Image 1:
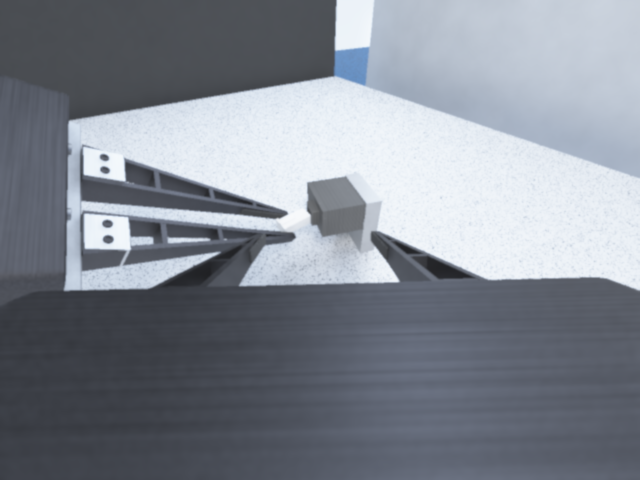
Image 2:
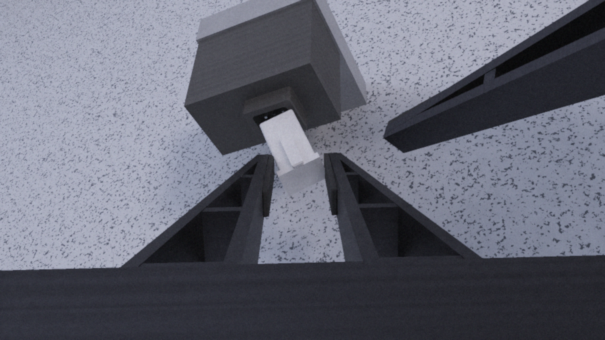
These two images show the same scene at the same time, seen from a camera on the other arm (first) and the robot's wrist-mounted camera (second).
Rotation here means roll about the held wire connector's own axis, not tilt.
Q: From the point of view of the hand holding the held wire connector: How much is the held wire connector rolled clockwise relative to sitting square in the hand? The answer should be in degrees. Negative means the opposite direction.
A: -17.8

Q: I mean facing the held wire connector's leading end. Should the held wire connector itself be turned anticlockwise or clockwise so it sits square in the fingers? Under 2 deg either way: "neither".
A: anticlockwise

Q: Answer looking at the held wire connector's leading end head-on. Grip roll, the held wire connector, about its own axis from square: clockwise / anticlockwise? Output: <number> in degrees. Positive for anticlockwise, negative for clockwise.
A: -17.8

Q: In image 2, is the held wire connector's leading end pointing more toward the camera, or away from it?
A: away

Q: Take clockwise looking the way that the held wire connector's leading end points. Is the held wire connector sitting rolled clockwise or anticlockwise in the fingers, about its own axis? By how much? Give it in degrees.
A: anticlockwise, 17.8 deg
